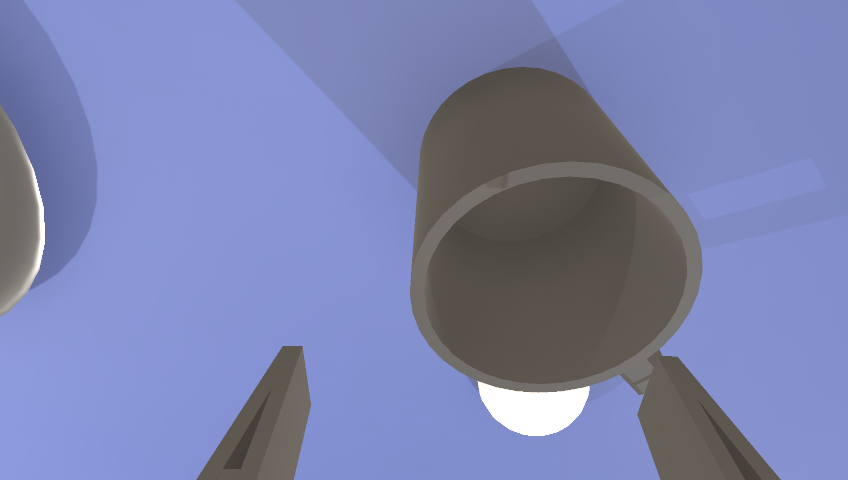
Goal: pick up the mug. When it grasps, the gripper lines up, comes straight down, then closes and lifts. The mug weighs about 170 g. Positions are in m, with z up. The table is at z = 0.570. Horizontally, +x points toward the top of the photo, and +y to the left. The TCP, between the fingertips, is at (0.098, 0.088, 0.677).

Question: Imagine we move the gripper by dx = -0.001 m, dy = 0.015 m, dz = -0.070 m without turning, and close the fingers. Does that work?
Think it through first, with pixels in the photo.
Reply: Open fingertips: (307, 212) and (523, 217)
Their height above the table: 0.037 m
Way in: clear.
The fingers overlap it by 0.041 m from their tips.
Width at the pads: 0.005 m
Once gripped, the pads press on it about 10° from head-on.
Weight: about 170 g
Center of mass: (537, 219), 0.037 m horizontally from the middle of where it's gripped
The pads can hold that.
Answer: Yes

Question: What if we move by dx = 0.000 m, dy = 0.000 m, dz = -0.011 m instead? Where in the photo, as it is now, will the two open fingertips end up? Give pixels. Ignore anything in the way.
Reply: (317, 339) and (630, 347)

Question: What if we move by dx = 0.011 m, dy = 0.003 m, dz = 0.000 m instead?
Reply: (283, 334) and (644, 343)

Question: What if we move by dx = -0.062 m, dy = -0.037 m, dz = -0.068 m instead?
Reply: (464, 358) and (647, 363)
